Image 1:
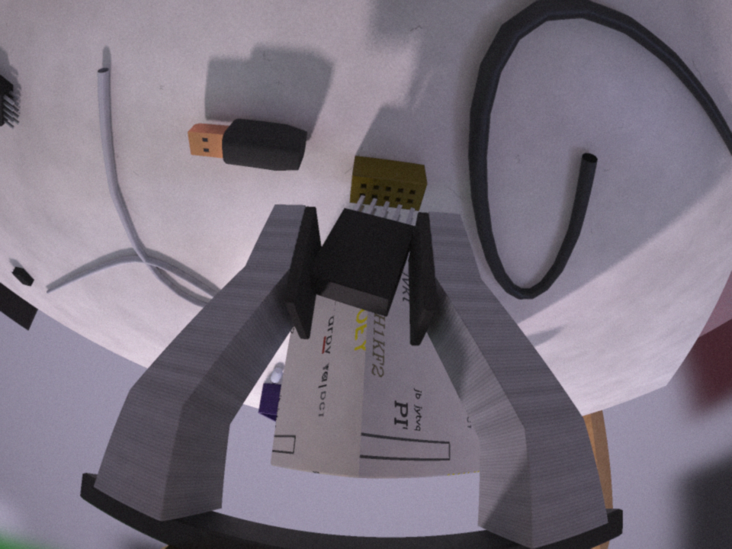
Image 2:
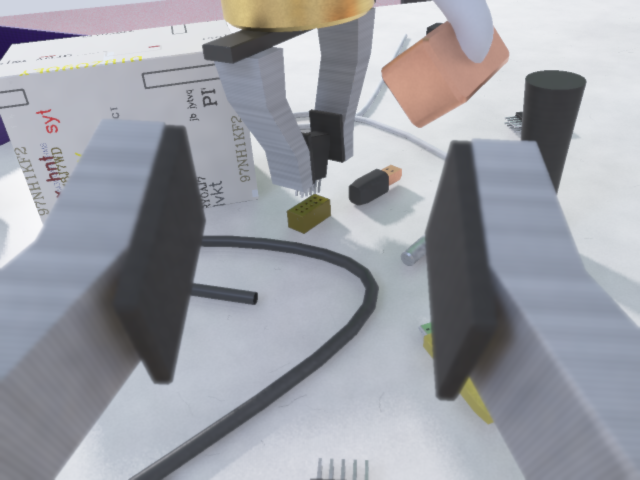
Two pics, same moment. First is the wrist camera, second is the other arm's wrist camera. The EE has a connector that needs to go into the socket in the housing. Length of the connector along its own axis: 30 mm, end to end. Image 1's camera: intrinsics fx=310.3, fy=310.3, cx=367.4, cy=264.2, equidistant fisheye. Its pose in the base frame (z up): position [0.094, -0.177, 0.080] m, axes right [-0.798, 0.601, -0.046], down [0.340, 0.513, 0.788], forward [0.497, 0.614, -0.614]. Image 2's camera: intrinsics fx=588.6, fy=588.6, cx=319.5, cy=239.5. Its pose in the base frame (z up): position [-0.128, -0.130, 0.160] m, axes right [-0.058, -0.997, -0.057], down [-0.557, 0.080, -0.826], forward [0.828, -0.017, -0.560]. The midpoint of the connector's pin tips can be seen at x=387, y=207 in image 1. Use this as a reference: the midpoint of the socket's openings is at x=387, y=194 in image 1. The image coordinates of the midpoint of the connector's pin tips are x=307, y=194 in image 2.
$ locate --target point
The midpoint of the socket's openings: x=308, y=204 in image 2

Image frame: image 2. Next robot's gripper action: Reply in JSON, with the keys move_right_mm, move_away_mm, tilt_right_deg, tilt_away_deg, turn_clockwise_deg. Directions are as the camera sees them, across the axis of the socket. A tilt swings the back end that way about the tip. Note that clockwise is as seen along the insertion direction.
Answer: {"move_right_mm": 0.1, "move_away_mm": -0.1, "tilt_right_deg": -10, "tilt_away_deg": -13, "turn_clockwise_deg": 5}
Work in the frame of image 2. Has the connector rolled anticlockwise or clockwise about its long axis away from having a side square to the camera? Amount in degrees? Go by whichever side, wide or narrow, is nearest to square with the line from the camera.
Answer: Clockwise, 34.4 degrees
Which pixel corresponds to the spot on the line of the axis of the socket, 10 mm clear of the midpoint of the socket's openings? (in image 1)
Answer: x=387, y=217
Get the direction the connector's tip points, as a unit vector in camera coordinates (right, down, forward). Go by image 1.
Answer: [0.32, -0.75, 0.58]
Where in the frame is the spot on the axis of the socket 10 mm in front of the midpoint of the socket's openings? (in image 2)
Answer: x=307, y=186
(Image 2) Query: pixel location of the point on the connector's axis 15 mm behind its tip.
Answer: x=310, y=164
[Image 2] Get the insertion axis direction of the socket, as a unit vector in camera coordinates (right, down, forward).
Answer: [0.06, 0.83, 0.56]
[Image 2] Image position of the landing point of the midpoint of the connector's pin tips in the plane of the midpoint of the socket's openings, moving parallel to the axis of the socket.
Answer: x=308, y=204
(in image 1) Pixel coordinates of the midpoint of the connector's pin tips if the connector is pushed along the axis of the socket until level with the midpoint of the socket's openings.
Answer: x=387, y=194
